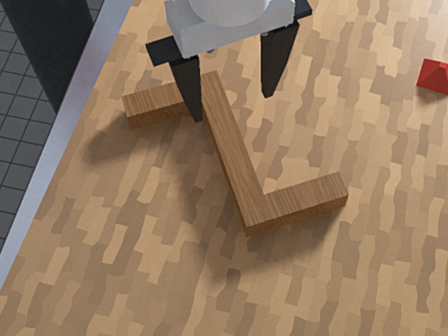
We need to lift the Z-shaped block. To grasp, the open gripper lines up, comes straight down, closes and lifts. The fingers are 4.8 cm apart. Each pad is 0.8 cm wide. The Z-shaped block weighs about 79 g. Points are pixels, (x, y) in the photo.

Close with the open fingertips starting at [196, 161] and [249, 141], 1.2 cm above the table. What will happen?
It's held firmly, and lifts cleanly.
